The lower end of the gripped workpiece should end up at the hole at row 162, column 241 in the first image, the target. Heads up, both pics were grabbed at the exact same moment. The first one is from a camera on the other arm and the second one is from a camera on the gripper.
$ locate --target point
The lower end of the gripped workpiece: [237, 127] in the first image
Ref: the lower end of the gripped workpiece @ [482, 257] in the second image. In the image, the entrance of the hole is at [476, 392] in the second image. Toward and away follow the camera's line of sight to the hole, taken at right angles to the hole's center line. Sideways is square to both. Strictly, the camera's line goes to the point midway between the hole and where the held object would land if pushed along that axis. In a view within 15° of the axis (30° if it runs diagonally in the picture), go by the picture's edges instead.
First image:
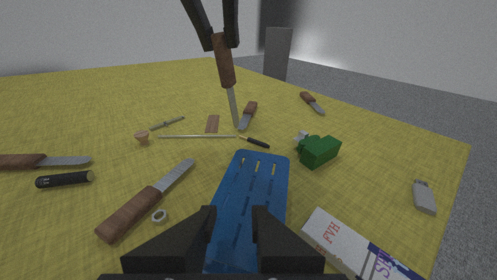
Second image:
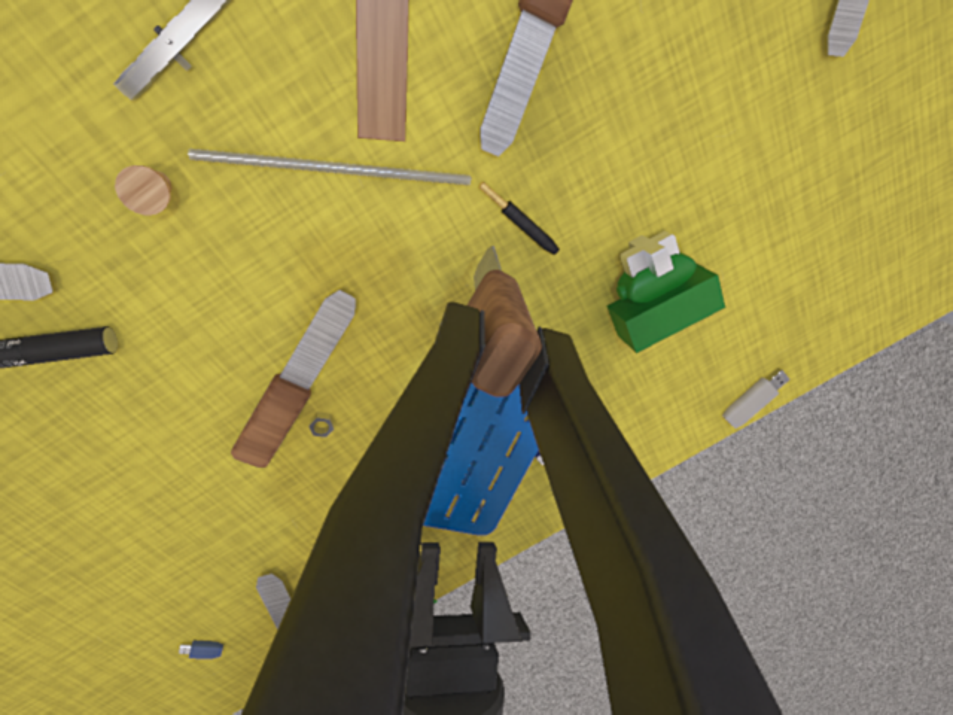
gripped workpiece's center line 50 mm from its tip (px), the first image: [231, 94]
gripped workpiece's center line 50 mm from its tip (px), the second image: [489, 289]
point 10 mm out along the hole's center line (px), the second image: [479, 402]
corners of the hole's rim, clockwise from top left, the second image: [480, 377], [485, 379], [471, 407], [467, 406]
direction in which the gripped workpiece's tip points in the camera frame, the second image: [-0.05, -0.42, 0.90]
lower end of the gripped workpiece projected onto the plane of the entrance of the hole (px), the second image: [482, 257]
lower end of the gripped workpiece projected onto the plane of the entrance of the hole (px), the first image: [237, 127]
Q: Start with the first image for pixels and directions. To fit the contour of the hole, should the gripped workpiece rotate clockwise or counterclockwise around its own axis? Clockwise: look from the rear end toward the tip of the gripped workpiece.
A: counterclockwise
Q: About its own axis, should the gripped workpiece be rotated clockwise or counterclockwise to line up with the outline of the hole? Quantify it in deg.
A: counterclockwise, 7 degrees
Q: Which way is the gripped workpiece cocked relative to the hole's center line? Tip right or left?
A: right
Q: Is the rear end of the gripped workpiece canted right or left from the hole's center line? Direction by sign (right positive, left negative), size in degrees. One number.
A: -9
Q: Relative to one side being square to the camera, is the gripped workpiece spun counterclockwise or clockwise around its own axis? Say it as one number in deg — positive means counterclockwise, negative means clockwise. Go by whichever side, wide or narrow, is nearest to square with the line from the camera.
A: -30
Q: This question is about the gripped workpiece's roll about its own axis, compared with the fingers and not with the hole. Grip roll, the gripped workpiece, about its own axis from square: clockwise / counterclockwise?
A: clockwise
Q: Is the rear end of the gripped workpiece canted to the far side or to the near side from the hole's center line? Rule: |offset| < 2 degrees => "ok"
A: ok
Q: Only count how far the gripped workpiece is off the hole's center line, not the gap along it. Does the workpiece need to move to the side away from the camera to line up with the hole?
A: No
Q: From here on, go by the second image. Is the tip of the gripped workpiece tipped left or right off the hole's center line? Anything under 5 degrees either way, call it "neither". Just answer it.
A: right
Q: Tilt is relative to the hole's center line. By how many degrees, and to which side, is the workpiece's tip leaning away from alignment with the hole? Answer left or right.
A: 7 degrees, right
